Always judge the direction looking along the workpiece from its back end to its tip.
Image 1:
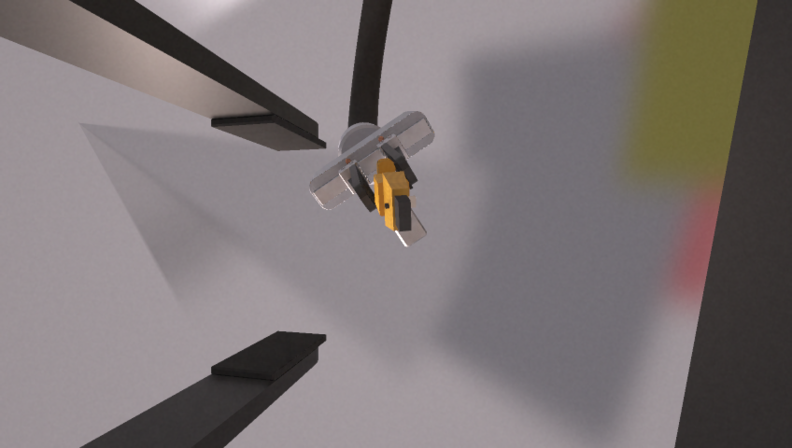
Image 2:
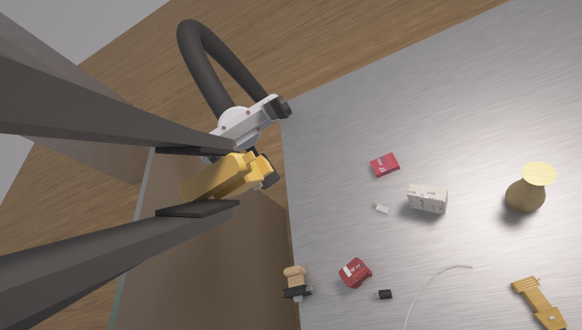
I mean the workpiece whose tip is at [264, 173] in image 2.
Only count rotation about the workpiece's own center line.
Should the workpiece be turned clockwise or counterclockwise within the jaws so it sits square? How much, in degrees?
clockwise, 30°

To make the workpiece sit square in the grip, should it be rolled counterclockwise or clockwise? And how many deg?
clockwise, 30°
